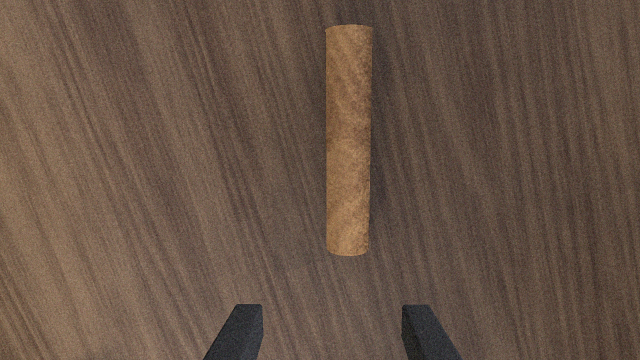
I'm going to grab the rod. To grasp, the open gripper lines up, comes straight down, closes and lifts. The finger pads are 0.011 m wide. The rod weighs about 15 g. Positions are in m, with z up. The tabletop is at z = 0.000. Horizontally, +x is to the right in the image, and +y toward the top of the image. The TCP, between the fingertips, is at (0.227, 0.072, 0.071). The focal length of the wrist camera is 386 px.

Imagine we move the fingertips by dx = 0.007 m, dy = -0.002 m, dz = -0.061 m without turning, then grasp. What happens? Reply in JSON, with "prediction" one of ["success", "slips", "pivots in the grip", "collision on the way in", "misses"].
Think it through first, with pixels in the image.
Open fingertips: (302, 251) and (393, 251)
Their height above the table: 0.010 m
Way in: clear.
The fingers overlap it by 0.008 m from their tips.
Width at the pads: 0.018 m
Once gripped, the pads press on it about 5° from head-on.
Weight: about 15 g
Center of mass: (348, 144), 0.045 m horizontally from the middle of where it's gripped
The pads can hold that.
Answer: {"prediction": "success"}

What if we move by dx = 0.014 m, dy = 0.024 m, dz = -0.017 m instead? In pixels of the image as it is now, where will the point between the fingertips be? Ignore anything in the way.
(375, 225)

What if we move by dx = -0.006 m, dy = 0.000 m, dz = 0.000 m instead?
(310, 321)
